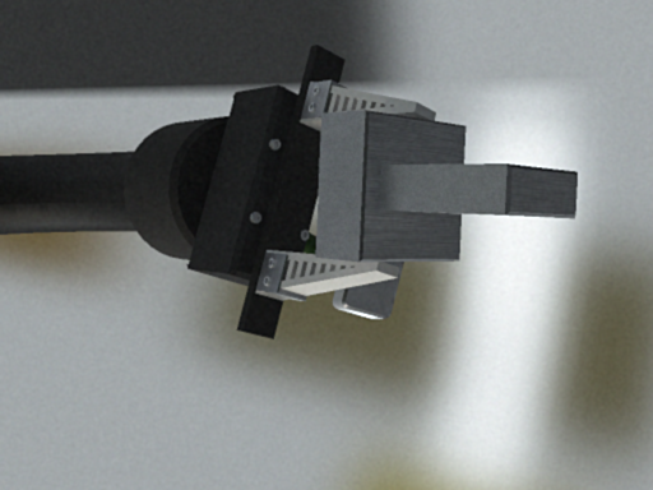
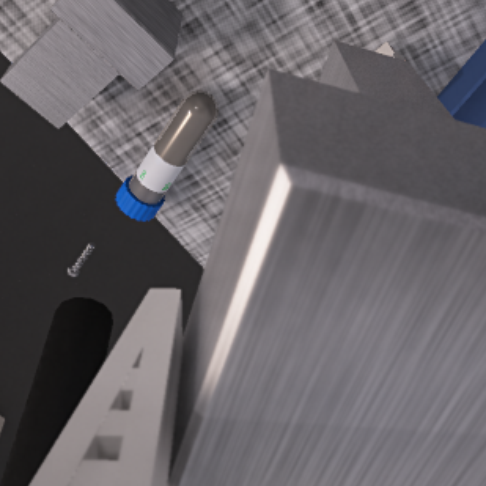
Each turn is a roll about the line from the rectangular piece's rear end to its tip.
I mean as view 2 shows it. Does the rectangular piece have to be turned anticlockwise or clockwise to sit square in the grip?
anticlockwise
